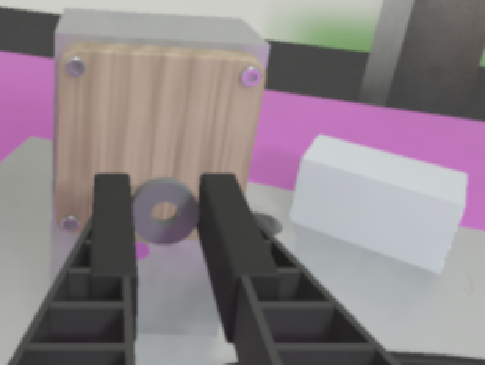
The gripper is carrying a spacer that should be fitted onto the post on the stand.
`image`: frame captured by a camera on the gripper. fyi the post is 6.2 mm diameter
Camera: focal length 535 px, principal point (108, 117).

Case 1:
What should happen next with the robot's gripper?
Swing the spacer's tail end 5 degrees farther from the camera, pivoting on its leading end. Move the spacer 8 mm left and 16 mm farther from the camera. Then push it straight on.
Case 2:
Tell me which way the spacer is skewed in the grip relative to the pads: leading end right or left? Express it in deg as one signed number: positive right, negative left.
-1
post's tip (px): (139, 251)
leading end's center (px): (162, 207)
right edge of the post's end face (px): (149, 249)
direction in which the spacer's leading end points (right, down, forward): [-0.02, -0.30, 0.96]
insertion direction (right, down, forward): [0.00, -0.39, 0.92]
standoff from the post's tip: 4 mm
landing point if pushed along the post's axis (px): (161, 200)
